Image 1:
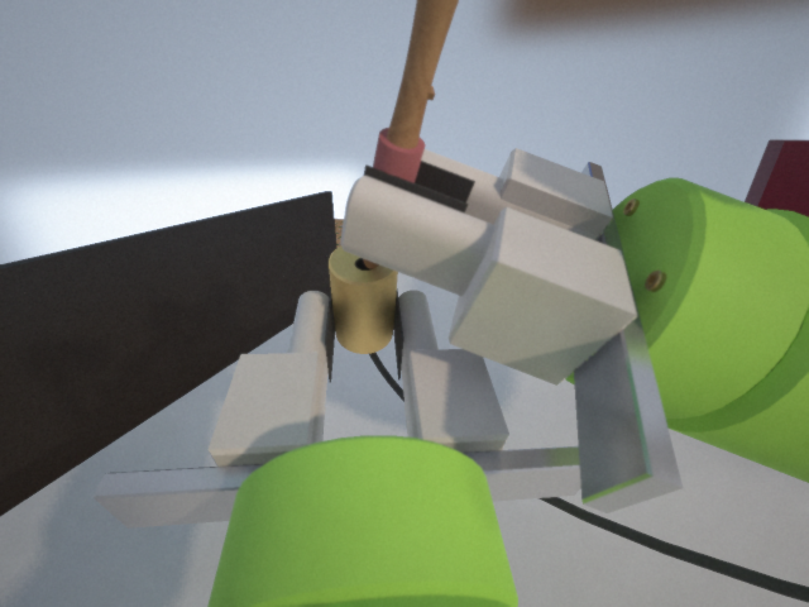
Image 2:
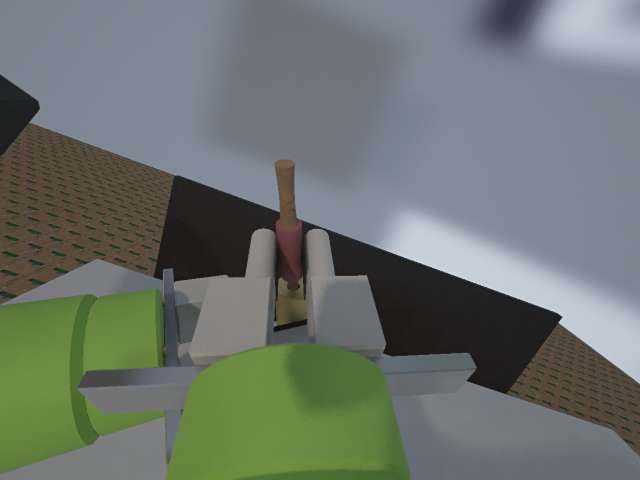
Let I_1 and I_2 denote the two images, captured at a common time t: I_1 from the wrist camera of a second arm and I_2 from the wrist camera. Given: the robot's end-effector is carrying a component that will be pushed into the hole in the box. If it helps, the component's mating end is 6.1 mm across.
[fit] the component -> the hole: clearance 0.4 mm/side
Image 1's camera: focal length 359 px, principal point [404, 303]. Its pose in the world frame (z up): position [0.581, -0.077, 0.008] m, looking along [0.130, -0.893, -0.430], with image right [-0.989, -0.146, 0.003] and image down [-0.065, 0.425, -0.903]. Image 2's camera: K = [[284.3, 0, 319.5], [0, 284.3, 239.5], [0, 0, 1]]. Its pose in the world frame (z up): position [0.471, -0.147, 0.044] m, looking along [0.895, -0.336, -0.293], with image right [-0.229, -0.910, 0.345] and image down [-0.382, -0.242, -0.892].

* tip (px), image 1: [371, 264]
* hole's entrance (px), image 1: [365, 263]
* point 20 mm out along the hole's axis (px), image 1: [365, 215]
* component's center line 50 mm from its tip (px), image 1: [405, 126]
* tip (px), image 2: [293, 288]
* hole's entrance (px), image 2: [293, 286]
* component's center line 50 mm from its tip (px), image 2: [288, 217]
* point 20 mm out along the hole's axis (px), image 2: [293, 257]
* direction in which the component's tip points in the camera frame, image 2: [-0.02, 0.76, 0.65]
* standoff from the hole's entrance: 1 mm
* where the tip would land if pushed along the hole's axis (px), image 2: [293, 288]
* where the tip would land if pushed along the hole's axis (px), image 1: [371, 265]
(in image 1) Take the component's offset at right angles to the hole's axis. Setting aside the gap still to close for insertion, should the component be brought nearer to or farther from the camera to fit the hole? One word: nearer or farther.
farther
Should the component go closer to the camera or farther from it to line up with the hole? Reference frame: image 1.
Farther
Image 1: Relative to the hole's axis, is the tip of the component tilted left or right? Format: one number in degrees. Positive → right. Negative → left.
-9
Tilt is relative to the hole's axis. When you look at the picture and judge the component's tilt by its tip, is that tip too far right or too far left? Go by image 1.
The tip is too far left.
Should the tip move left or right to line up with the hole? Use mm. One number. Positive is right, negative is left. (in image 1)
-2
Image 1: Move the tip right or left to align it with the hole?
left
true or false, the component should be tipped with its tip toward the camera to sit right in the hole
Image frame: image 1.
true
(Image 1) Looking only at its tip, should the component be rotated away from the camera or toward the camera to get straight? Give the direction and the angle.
Toward the camera, 6°
